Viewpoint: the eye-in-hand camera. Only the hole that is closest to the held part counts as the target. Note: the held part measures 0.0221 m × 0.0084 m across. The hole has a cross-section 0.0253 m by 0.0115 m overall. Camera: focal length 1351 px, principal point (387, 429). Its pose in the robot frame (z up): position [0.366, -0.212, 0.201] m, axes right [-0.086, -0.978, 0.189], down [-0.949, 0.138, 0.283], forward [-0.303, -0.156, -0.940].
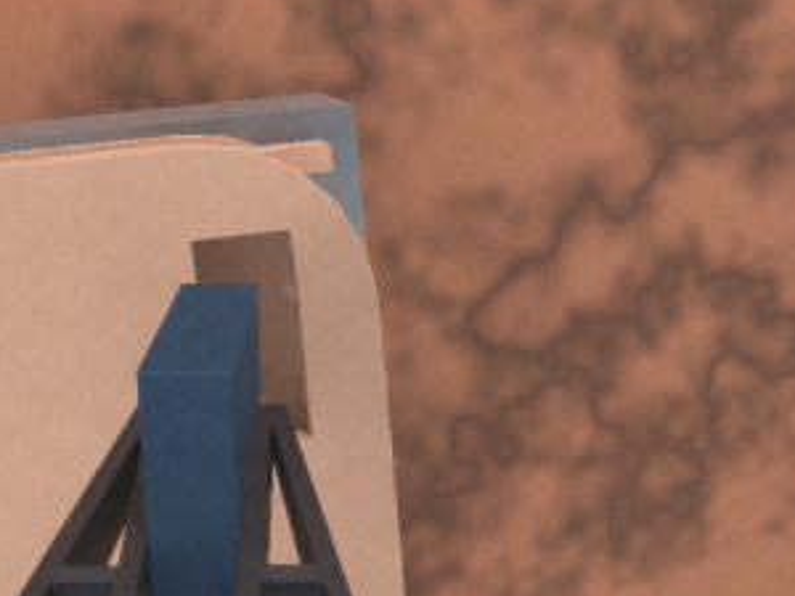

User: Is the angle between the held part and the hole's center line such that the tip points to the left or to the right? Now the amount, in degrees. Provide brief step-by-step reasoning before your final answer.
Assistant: Tip at (223, 380)
30 mm back along its center line: (196, 474)
If it were straight, that would be at (248, 462)
The difference has a component of 52.4 px to the left
At about 11.05 px/mm, that's 52.4 / 11.05 = 4.7 mm
Its back end leans asin(4.7 / 30) = 9° that way, so its tip points to the right
Final answer: right, 9 degrees
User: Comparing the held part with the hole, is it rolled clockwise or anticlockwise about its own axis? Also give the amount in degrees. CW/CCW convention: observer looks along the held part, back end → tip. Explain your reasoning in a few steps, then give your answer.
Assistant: Across its tip, its midline runs from (185, 380) to (260, 380)
Matched to the hole, that would run from (186, 383) to (260, 376)
So it's rolled about 5° clockwise
Final answer: clockwise, 5 degrees
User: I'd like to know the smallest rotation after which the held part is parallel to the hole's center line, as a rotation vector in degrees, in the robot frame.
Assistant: [9, 1, 0]
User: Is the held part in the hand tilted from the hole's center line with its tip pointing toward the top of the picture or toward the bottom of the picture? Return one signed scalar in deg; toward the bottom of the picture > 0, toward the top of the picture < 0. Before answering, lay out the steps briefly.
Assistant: Tip at (223, 380)
30 mm back along its center line: (196, 474)
If it were straight, that would be at (248, 462)
The difference has a component of 10.6 px toward the bottom of the picture
At about 10.44 px/mm, that's 10.6 / 10.44 = 1.0 mm
Its back end leans asin(1.0 / 30) = 2° that way, so its tip points toward the top of the picture
Final answer: -2
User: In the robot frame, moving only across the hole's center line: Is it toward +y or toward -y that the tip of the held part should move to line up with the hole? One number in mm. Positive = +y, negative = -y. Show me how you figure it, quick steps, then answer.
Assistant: Move to the right ≈ 4.2 mm, along [-0.09, -1.00, 0.00]
Move toward the bottom of the picture ≈ -2.5 mm, along [-1.00, 0.09, 0.00]
y: 4.2 × -1.0 + -2.5 × 0.09 = -4.4 mm
Final answer: -4.4
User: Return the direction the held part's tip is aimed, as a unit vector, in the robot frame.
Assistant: [0.02, -0.16, -0.99]
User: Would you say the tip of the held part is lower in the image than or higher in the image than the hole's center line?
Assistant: lower
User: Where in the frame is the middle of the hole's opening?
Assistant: (253, 342)
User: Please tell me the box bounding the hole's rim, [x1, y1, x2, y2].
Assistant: [190, 229, 313, 450]
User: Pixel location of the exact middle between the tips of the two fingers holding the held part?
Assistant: (213, 422)
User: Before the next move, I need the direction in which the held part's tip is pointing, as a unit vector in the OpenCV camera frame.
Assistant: [-0.03, -0.32, 0.95]
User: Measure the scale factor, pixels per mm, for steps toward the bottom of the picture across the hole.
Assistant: 8.3
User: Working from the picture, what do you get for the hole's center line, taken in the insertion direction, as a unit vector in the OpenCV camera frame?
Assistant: [-0.19, -0.28, 0.94]
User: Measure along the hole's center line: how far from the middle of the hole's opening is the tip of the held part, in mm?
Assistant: Can't tell exactly from nearly end-on: roughly 2 to 19 mm. A side view would settle it.
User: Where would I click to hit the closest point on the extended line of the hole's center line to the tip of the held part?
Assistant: (260, 357)
